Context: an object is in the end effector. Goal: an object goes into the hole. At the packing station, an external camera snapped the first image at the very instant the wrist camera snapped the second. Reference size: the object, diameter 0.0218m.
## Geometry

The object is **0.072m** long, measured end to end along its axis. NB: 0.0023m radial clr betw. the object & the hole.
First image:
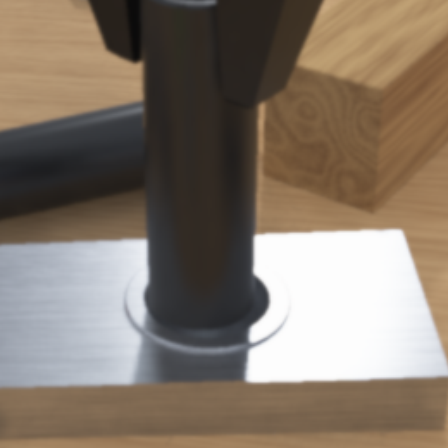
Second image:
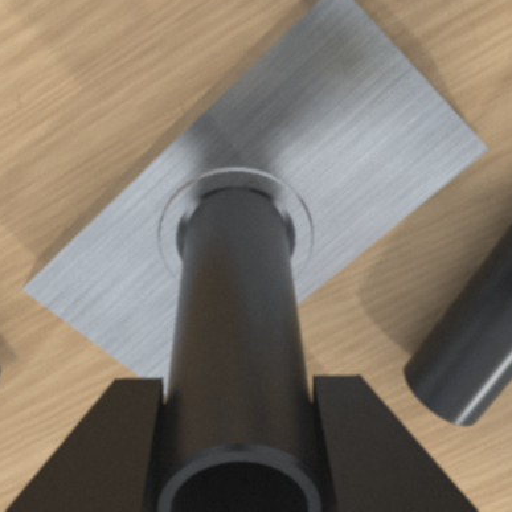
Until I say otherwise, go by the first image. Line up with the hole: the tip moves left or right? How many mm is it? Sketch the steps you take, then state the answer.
Tip at [200, 296], hole at [206, 296]
Gap along the axis ≈ 1.1 mm
Pushed straight in, it lands at [200, 300]
Its miss has a component of 6.0 px left
Scale that way ≈ 4.91 px/mm
Offset = 6.0 / 4.91 = 1.2 mm
Answer: 1.2 mm right
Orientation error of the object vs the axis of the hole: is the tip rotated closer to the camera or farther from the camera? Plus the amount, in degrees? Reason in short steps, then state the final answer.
If it were straight, the object would be seen about 52° from end-on
It's seen about 52° from end-on
Its back end leans 52 - 52 = 0°
Answer: 0°
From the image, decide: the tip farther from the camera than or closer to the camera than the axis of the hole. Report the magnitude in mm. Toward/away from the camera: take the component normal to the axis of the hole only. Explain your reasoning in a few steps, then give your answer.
The first image: tip at [200, 296], hole at [206, 296]
The second image: tip at [236, 235], hole at [236, 240]
Let g be the gap along the axis, d the offset away from the first image's camera, and s the offset to the right in the first image
s ≈ -1.2 mm
In the first image it looks 0.0 mm out along the axis: 0.79 g + 0.61 d = 0.0
In the second image it looks 0.1 mm across the axis (right is positive): 0.64 d - 0.77 s = 0.1
Solving: g = 1.0 mm, d = -1.3 mm
Answer: 1.3 mm closer
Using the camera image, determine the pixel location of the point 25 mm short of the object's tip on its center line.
[200, 195]
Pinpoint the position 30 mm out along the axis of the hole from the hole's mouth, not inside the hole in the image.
[206, 175]
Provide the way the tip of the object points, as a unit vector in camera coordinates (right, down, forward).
[0.09, 0.85, 0.52]
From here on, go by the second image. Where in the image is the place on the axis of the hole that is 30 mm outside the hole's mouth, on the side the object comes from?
[236, 320]
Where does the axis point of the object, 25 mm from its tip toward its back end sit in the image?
[237, 300]
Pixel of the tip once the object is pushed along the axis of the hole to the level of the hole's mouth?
[236, 233]
